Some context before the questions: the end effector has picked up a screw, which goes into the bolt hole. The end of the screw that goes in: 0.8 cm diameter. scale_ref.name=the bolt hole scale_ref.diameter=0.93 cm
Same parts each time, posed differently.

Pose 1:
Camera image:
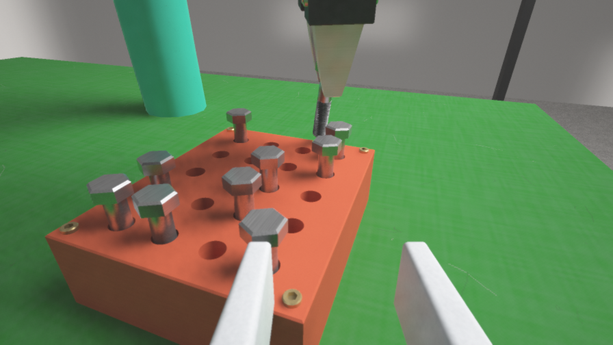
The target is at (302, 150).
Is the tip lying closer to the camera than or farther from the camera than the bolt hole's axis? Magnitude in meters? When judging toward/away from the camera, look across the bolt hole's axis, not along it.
0.013 m farther
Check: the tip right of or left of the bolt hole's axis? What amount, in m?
0.009 m right
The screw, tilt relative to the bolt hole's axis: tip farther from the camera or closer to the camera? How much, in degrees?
20 degrees farther
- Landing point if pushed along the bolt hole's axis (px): (318, 141)

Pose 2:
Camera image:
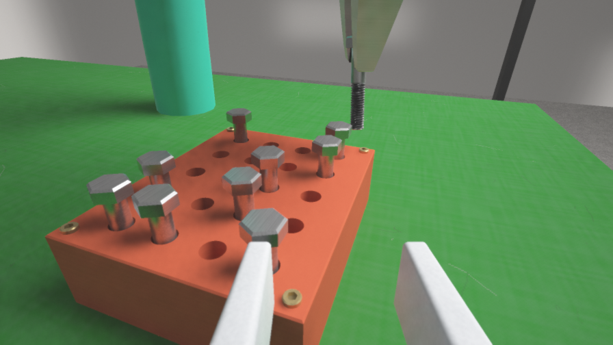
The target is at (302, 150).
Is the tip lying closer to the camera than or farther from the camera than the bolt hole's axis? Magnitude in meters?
0.006 m farther
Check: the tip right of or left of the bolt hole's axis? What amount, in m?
0.030 m right
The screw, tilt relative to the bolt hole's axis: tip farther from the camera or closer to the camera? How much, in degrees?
8 degrees closer
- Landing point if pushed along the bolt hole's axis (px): (354, 149)

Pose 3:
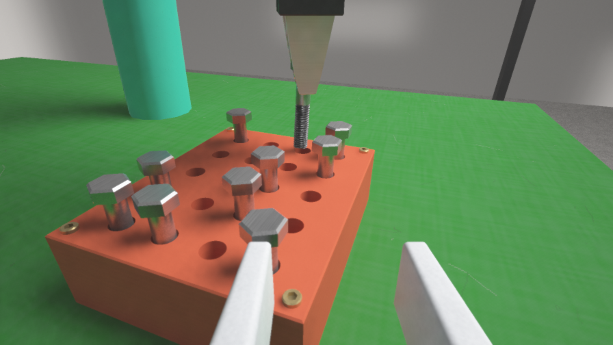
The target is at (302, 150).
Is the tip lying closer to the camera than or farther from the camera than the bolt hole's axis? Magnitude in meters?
0.000 m
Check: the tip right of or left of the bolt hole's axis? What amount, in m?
0.001 m left
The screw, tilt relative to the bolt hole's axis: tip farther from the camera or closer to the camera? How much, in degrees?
1 degree farther
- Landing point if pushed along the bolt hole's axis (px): (300, 150)

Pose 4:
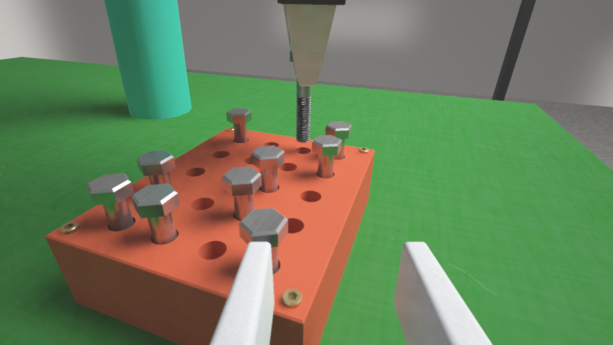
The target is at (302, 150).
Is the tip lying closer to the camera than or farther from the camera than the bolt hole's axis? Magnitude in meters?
0.000 m
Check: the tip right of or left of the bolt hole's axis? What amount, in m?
0.000 m
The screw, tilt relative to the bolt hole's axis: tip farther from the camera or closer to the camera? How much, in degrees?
0 degrees
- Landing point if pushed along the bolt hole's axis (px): (302, 150)

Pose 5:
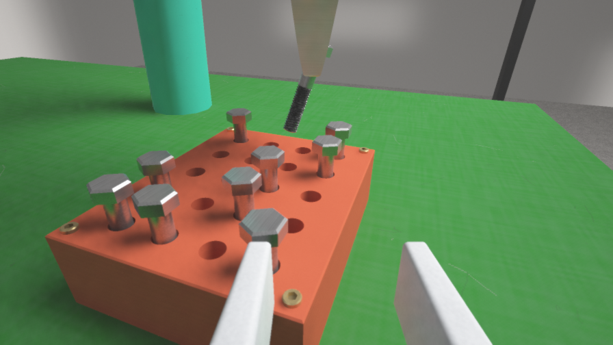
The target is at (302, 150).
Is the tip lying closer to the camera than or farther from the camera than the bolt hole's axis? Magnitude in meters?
0.000 m
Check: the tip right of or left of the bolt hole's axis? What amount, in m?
0.007 m left
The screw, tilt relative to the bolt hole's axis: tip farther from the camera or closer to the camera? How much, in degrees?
3 degrees closer
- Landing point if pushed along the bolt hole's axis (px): (289, 150)

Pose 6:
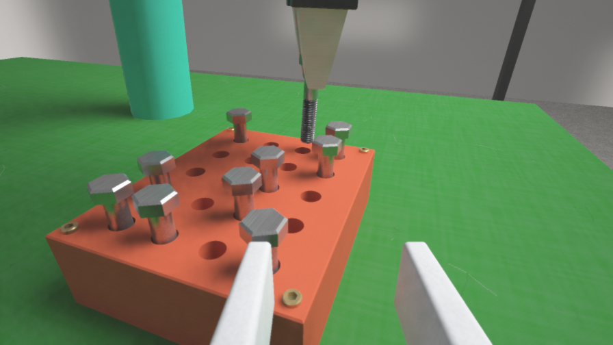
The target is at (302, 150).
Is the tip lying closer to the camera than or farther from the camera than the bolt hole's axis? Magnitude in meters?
0.002 m farther
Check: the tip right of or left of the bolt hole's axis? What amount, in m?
0.002 m right
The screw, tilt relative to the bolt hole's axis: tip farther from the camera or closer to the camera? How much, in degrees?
4 degrees farther
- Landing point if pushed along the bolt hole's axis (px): (306, 148)

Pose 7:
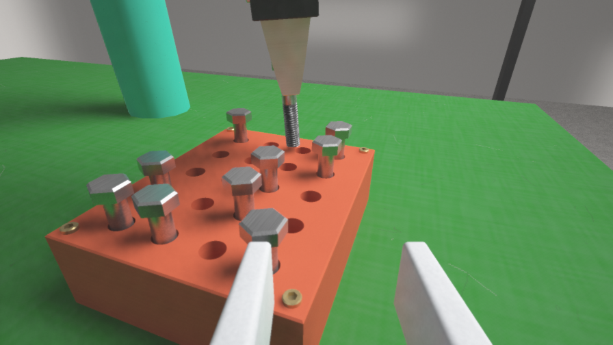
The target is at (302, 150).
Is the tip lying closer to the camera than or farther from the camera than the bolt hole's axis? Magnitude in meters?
0.001 m farther
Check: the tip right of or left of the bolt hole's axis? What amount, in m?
0.005 m left
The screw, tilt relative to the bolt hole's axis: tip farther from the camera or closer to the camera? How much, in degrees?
4 degrees farther
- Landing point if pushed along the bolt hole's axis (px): (293, 149)

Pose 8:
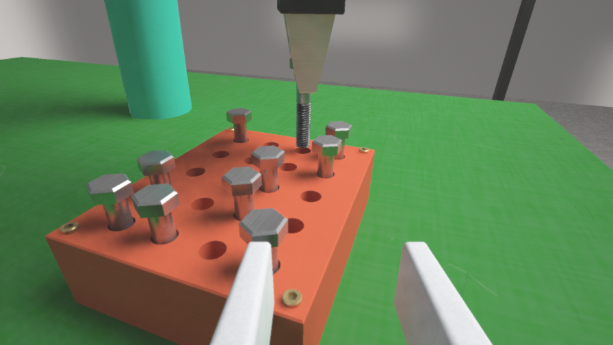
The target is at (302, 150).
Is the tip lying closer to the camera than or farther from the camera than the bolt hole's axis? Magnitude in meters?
0.000 m
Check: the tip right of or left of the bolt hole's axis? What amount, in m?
0.000 m
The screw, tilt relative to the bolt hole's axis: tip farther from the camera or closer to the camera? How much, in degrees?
0 degrees
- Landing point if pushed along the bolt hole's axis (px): (302, 150)
